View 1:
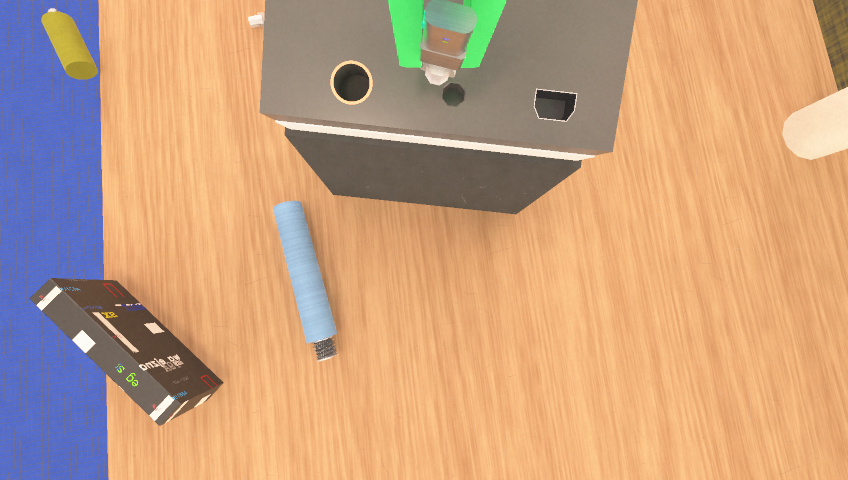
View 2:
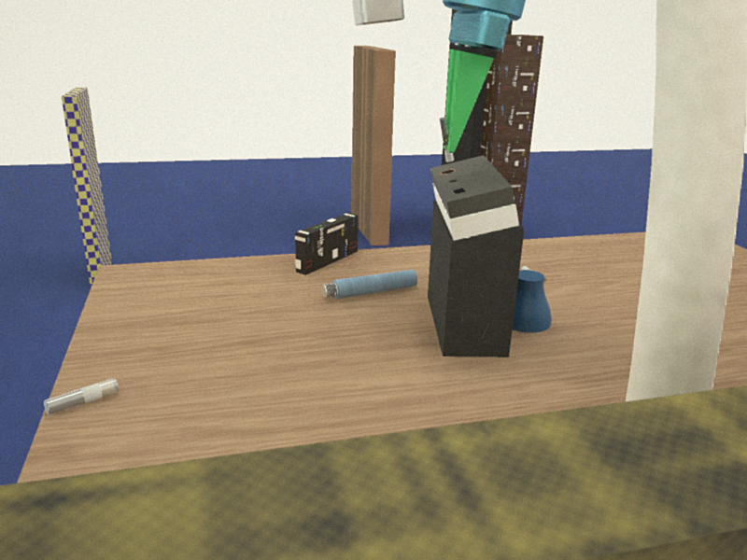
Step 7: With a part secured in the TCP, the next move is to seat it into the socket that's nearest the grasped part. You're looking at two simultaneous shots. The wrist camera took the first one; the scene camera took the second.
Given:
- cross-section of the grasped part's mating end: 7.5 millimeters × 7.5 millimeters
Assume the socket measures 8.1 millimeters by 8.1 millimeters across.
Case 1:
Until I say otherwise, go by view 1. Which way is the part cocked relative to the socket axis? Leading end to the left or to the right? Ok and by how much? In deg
2.0° left
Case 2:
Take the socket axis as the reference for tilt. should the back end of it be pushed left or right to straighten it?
left
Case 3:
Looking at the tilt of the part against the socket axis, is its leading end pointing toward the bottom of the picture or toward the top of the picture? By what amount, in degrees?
0.3° down
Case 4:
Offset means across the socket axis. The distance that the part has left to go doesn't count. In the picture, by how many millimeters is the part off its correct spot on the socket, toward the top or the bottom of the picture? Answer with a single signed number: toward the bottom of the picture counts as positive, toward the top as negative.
-2.3 mm
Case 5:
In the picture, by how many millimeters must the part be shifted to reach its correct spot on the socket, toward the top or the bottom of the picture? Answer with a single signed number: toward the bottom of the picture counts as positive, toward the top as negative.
+2.3 mm
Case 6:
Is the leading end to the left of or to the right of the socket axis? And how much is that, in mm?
6.9 mm left
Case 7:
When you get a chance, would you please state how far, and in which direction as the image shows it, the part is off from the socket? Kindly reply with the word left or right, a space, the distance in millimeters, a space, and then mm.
left 6.9 mm
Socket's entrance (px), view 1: (453, 94)
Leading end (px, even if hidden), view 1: (437, 73)
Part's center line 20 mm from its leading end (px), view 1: (442, 50)
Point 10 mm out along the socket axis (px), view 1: (455, 87)
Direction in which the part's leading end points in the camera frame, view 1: [-0.04, -0.12, 0.99]
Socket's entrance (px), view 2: (453, 181)
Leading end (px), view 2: (450, 160)
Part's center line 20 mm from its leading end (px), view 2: (446, 140)
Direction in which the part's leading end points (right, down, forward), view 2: [0.22, 0.89, 0.41]
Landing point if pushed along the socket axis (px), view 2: (453, 178)
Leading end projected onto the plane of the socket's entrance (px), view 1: (435, 87)
